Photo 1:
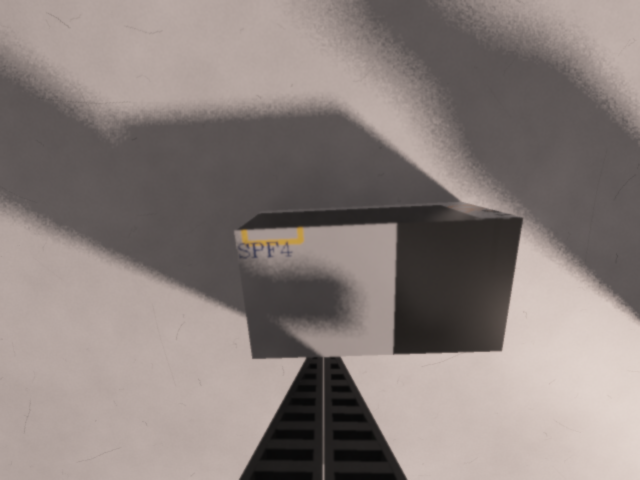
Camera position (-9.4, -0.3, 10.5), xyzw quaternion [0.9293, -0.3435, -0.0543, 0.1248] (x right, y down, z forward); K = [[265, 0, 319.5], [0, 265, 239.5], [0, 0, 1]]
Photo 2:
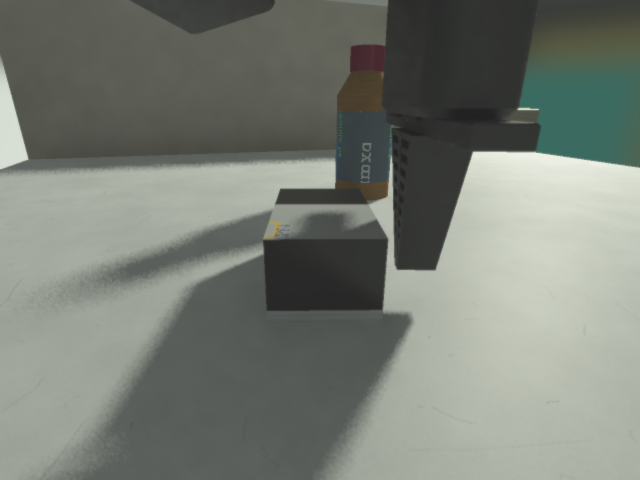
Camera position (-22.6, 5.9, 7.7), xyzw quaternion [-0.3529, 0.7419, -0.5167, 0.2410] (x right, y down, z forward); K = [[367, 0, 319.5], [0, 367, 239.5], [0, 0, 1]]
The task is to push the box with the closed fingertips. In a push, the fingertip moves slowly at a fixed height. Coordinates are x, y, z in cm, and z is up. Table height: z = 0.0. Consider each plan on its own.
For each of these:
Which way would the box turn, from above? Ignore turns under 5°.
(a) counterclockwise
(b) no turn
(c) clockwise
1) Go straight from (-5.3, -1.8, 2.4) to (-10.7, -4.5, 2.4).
c
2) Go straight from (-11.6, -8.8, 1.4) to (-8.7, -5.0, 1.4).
a
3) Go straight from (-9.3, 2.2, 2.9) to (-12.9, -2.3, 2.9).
a
